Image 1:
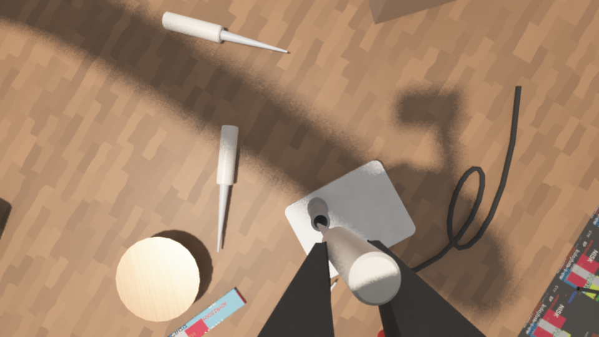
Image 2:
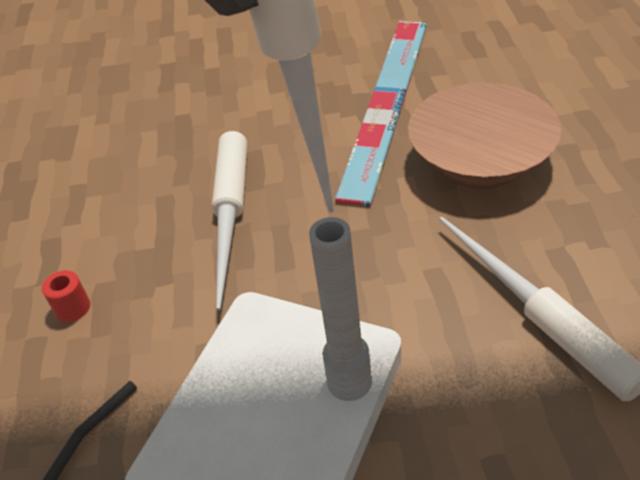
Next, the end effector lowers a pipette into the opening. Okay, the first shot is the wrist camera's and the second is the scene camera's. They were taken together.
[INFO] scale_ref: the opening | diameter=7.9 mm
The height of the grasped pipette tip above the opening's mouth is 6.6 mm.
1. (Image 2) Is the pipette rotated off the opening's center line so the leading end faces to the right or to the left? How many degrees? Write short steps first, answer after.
Leading end at (331, 210)
50 mm back along its center line: (295, 59)
If it were straight, that would be at (310, 44)
The difference has a component of 16.7 px to the left
At about 4.66 px/mm, that's 16.7 / 4.66 = 3.6 mm
Its back end leans asin(3.6 / 50) = 4° that way, so its leading end points to the right
Answer: right, 4 degrees

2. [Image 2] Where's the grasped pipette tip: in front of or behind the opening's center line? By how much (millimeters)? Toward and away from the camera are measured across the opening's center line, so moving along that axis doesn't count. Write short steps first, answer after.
Leading end at (331, 210), opening at (329, 231)
Gap along the axis ≈ 6.6 mm
Pushed straight in, it lands at (333, 228)
Its miss has a component of 2.9 px away from the viewer
Scale that way ≈ 2.63 px/mm
Offset = 2.9 / 2.63 = 1.1 mm
Answer: behind, 1.1 mm

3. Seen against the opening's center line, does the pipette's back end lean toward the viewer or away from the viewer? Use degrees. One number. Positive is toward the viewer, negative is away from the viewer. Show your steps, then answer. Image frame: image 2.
If it were straight, the pipette would be seen about 46° from end-on
It's seen about 41° from end-on
Its back end leans 46 - 41 = 5° toward the viewer, so its leading end points away from the viewer
Answer: 5
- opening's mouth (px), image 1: (320, 221)
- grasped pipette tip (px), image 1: (318, 224)
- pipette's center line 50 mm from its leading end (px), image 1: (335, 241)
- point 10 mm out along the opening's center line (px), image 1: (321, 224)
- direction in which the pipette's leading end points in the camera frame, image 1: [-0.08, 0.03, 1.00]
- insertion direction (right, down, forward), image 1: [0.03, 0.00, 1.00]
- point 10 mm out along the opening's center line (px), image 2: (326, 204)
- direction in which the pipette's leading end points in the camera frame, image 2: [0.15, 0.61, 0.78]
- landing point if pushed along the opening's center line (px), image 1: (317, 222)

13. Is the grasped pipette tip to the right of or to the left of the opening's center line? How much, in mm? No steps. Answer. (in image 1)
left, 1.6 mm

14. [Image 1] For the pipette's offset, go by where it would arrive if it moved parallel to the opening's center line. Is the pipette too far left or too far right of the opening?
left
